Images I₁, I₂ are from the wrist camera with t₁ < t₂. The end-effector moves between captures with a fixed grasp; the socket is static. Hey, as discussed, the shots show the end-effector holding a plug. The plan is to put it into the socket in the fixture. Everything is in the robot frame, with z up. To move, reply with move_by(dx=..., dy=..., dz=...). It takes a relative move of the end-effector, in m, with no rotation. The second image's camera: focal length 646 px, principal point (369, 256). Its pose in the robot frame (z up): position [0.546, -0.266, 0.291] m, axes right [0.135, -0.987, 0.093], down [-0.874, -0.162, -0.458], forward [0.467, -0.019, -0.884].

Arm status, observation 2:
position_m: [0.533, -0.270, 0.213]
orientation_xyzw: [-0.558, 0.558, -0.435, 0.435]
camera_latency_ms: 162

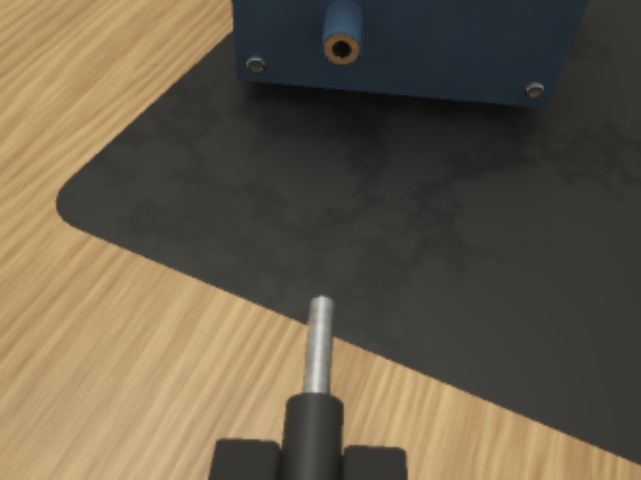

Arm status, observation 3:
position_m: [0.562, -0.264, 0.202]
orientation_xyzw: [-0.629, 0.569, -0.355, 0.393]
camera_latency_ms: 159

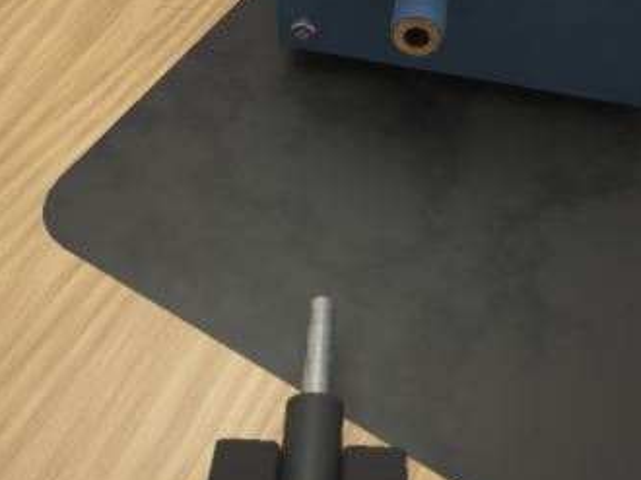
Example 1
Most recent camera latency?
159 ms

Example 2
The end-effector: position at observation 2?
[0.533, -0.270, 0.213]
